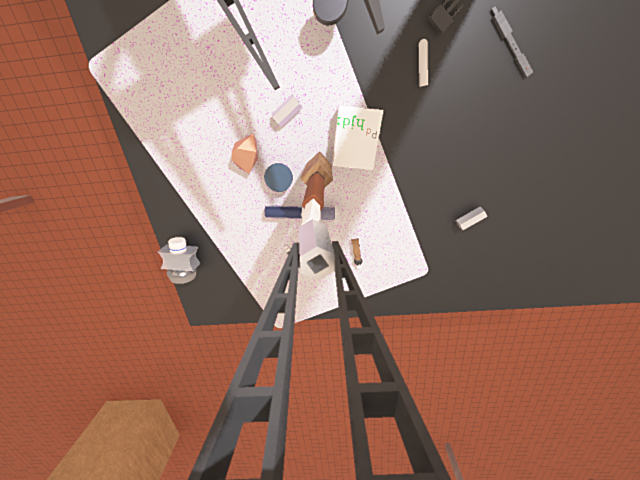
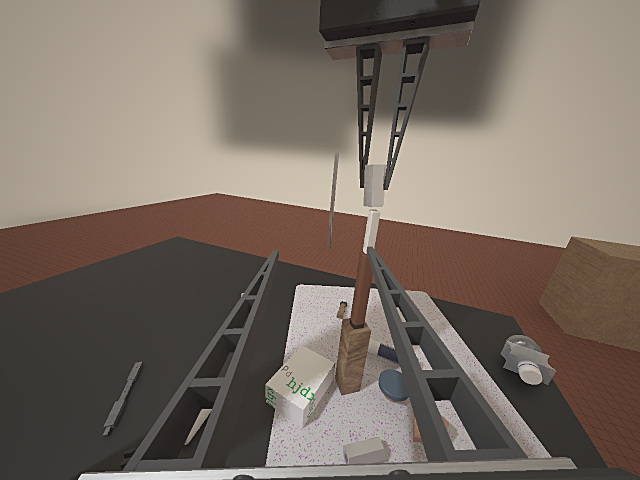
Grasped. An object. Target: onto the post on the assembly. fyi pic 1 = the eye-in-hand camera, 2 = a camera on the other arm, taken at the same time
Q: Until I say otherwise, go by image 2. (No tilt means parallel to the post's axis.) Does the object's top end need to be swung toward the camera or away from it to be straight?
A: The top end needs to be swung toward the camera.
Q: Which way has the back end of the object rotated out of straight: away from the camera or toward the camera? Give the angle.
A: Away from the camera, 2°
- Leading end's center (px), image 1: [313, 233]
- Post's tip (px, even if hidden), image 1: [309, 227]
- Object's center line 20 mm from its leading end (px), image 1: [315, 246]
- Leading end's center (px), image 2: [373, 205]
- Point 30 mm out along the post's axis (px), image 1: [306, 245]
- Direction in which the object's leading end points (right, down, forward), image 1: [-0.08, -0.44, 0.89]
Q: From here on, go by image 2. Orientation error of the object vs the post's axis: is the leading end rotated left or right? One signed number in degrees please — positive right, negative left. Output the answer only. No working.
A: 6
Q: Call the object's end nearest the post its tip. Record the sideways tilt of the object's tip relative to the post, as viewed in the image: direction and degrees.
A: Right, 6°
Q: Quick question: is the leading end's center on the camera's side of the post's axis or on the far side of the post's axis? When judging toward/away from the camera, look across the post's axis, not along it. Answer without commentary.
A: Far side
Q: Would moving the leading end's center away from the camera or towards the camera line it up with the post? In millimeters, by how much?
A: 3 mm towards
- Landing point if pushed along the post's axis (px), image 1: [313, 230]
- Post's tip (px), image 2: [374, 210]
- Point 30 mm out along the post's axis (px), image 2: [379, 181]
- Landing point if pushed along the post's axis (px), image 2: [372, 209]
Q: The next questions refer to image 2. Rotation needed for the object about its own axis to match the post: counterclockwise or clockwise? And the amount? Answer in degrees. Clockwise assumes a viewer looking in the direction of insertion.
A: 10° counterclockwise
